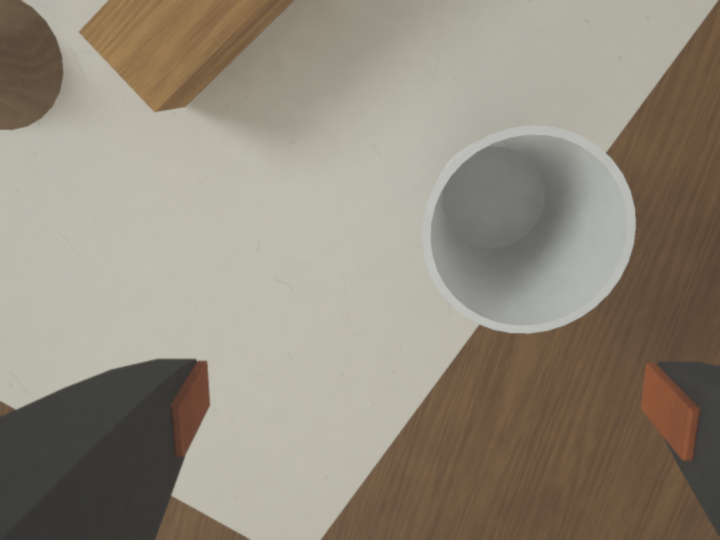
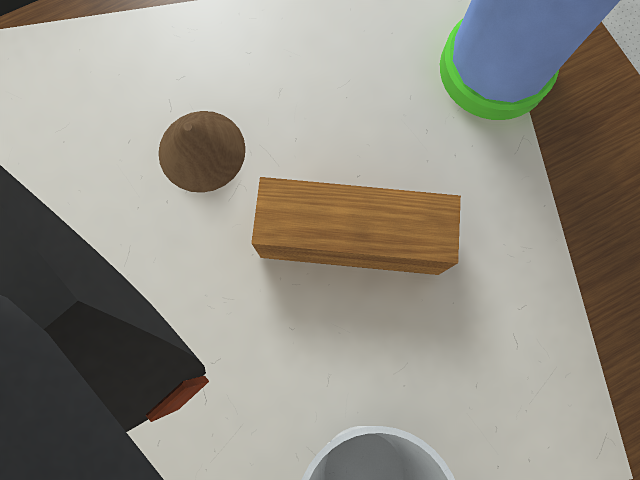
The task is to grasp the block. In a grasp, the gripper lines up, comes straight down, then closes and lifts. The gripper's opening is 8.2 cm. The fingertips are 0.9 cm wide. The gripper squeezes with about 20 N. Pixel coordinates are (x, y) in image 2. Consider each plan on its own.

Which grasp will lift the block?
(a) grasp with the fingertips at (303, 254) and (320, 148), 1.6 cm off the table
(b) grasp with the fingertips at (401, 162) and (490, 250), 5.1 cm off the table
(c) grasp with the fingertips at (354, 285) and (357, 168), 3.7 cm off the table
(c)

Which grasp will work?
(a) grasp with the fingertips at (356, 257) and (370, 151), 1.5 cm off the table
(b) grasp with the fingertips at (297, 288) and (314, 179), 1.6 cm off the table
(b)

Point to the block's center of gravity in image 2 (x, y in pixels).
(354, 228)

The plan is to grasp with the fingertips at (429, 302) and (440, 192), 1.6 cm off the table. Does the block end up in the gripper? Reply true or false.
true

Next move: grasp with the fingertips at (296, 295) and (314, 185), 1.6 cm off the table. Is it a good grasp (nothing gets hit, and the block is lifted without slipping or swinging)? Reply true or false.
true

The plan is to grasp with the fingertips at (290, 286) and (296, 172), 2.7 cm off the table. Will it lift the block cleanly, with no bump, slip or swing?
Yes.
